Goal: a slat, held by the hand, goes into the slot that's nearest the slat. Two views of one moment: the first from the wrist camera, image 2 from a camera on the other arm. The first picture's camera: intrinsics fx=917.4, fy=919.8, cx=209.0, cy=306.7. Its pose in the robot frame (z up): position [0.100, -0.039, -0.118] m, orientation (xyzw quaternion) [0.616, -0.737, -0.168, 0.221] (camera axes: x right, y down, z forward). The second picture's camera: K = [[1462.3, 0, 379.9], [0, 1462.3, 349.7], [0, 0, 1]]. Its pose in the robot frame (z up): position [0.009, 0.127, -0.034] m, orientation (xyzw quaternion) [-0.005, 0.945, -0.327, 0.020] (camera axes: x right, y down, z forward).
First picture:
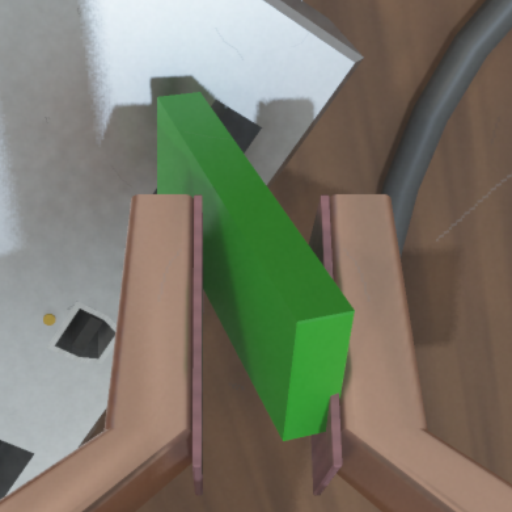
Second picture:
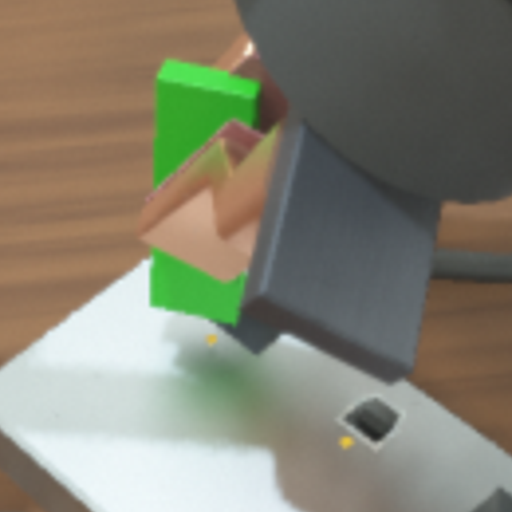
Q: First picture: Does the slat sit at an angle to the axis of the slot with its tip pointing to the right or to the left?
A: left
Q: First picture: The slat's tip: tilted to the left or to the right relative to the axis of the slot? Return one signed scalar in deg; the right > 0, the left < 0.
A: -9
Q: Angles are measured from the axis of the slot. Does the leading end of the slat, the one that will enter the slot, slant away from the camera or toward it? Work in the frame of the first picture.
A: toward
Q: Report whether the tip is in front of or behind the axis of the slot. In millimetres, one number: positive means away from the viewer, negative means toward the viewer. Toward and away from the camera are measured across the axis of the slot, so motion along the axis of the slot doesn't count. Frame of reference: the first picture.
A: -6.8
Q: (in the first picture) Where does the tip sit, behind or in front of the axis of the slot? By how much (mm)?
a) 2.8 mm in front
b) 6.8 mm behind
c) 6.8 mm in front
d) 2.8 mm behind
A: c
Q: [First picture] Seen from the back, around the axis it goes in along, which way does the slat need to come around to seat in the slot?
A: Clockwise
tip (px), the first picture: (177,147)
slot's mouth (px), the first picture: (204,164)
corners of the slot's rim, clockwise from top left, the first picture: (215,99), (262,127), (193,225), (148,200)
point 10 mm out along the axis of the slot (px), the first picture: (212,192)
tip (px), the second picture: (196,306)
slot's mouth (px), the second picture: (238,317)
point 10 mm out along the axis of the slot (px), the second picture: (232,282)
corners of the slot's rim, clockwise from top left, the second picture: (189,305), (221,280), (288,330), (256,356)
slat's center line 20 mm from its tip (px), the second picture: (201,218)
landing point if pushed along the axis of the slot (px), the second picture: (202,333)
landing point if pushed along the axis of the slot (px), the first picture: (172,127)
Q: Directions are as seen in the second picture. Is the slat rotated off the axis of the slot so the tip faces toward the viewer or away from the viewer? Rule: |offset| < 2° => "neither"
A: toward
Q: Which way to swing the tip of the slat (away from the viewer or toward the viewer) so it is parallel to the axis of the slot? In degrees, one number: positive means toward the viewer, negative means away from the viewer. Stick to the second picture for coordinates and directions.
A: -8
